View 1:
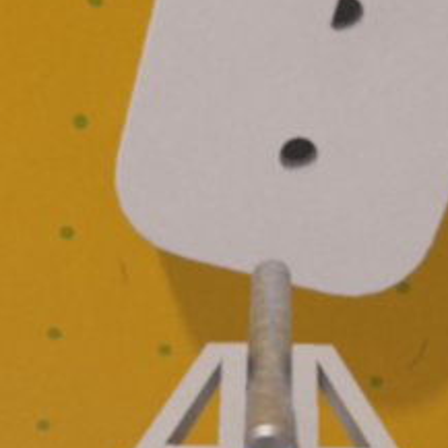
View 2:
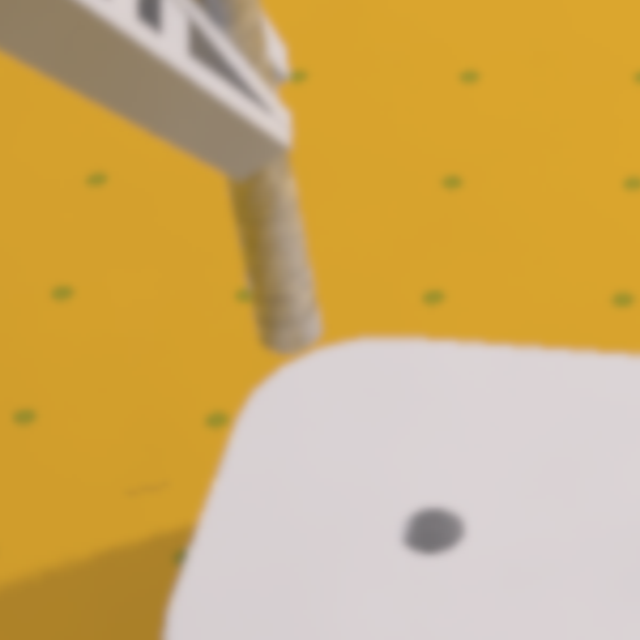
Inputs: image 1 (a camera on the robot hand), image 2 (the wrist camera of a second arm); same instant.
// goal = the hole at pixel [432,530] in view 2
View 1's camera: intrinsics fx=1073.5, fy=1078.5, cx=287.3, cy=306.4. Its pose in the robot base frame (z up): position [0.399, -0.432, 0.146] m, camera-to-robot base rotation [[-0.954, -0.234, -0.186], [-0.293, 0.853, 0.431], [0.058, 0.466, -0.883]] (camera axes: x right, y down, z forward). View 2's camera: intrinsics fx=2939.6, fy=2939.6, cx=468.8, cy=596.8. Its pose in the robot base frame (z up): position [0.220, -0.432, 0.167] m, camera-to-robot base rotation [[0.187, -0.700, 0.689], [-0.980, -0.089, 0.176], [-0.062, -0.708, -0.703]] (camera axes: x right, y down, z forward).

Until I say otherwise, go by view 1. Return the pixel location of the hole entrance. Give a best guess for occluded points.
(298, 155)
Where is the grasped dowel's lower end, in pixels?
(271, 273)
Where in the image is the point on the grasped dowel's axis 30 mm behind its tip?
(268, 426)
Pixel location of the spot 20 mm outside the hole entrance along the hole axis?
(310, 217)
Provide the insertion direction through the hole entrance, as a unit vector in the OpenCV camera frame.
[-0.06, -0.47, 0.88]
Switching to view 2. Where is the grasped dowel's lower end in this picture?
(291, 340)
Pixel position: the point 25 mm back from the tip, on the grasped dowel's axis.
(232, 42)
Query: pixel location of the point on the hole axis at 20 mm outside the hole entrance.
(412, 326)
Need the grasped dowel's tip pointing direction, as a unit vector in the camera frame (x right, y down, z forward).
[0.12, 0.74, 0.66]
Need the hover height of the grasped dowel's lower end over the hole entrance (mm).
16.4 mm
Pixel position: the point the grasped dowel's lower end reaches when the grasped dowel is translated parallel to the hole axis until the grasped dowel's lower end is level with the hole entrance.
(314, 505)
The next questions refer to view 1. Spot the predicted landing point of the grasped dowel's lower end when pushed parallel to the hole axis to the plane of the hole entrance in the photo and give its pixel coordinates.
(265, 218)
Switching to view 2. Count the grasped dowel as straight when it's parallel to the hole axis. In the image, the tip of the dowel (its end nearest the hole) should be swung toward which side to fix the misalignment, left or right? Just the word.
left
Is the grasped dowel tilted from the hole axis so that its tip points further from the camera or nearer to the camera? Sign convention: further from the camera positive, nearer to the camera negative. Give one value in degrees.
-3
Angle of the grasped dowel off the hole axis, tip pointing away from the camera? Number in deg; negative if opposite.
-3
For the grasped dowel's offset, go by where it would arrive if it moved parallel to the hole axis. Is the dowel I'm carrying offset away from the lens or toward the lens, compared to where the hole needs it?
It's offset away from the lens.
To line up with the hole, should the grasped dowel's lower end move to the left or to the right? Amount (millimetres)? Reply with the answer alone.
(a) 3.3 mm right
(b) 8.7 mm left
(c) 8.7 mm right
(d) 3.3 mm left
c
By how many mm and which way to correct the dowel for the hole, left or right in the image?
8.7 mm right
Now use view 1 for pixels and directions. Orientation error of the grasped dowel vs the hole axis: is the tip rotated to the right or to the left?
right
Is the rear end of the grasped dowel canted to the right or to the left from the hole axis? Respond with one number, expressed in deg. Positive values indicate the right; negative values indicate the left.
-3
